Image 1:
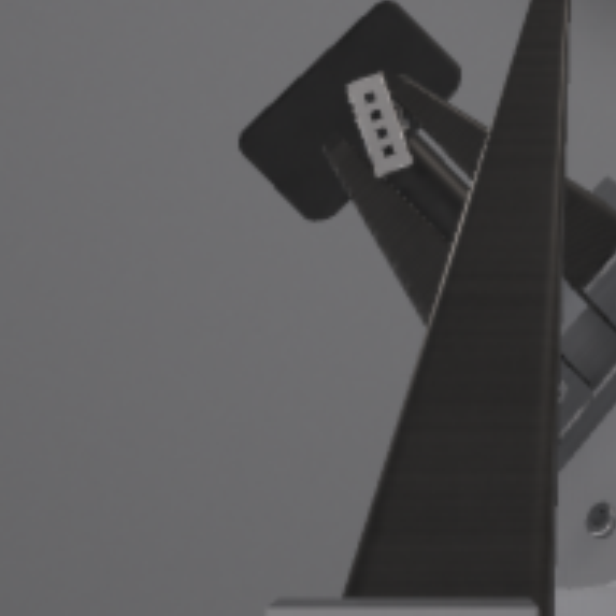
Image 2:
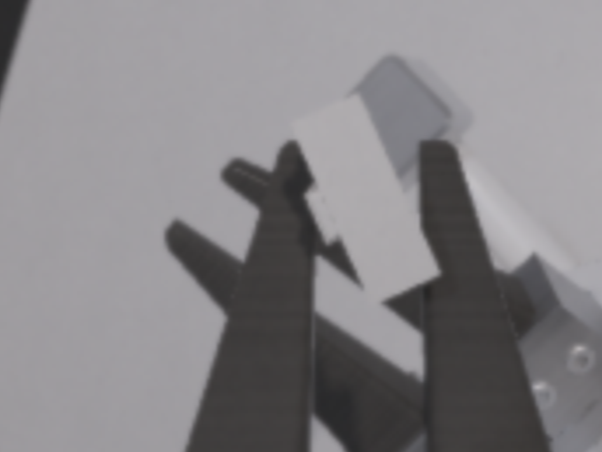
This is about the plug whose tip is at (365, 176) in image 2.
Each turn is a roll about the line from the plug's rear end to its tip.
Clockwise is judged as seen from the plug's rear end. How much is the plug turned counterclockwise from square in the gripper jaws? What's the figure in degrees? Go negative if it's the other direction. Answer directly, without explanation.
24

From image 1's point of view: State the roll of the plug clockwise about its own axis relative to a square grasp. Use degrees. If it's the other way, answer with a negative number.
24

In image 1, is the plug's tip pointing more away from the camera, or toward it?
Toward

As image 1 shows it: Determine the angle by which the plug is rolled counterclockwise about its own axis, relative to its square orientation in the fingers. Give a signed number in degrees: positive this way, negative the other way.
-24

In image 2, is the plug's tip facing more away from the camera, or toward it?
Away
